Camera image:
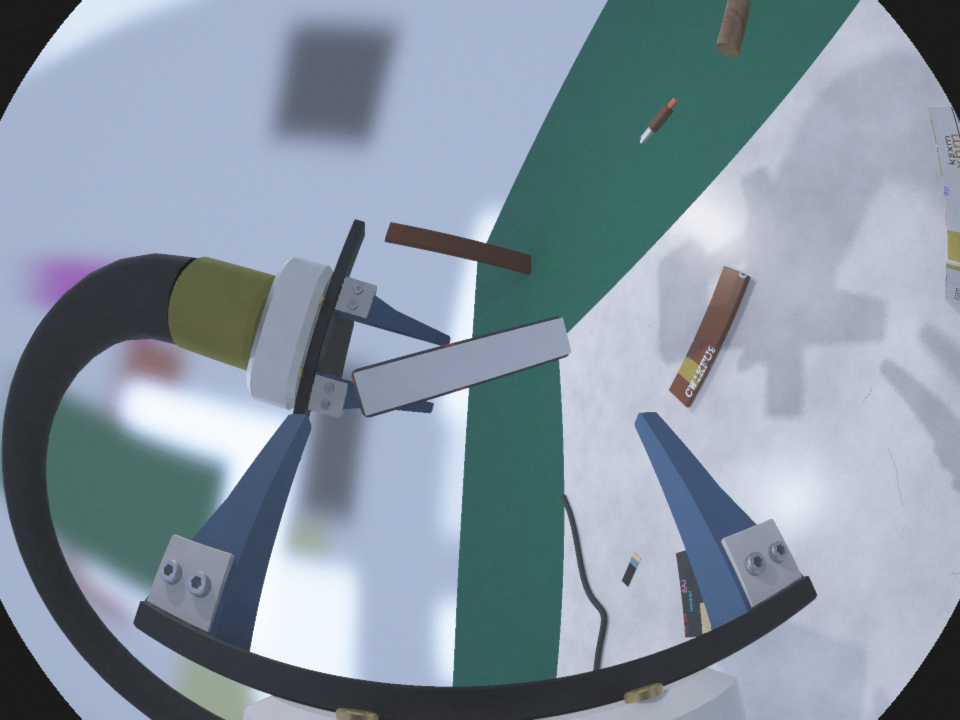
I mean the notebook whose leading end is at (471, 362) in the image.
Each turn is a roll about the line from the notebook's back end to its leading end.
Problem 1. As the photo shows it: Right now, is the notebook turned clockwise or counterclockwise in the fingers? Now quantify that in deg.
counterclockwise, 30.6 deg
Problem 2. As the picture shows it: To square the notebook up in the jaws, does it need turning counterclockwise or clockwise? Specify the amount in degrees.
clockwise, 30.6 deg
